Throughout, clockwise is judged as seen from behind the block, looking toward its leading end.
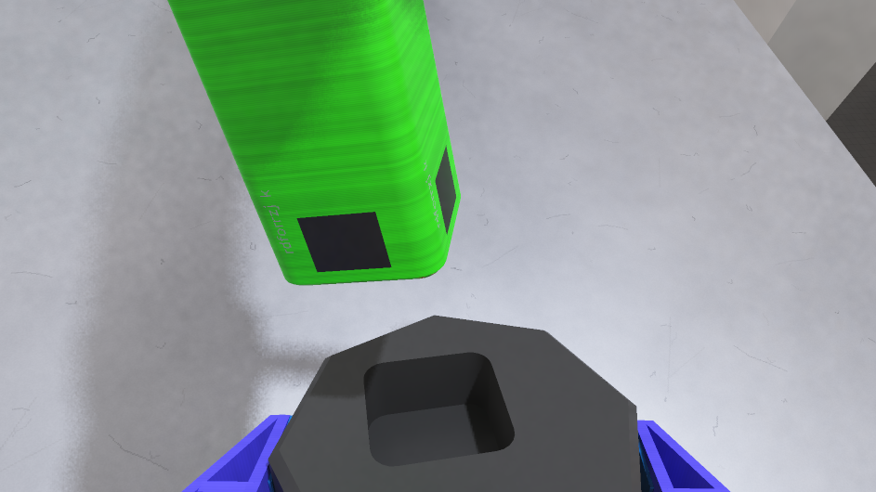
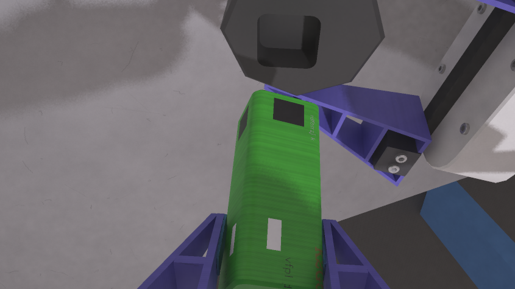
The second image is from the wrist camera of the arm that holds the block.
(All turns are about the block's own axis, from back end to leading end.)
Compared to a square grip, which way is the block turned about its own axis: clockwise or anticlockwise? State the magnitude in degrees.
18.3° clockwise
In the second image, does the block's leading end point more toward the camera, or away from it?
away
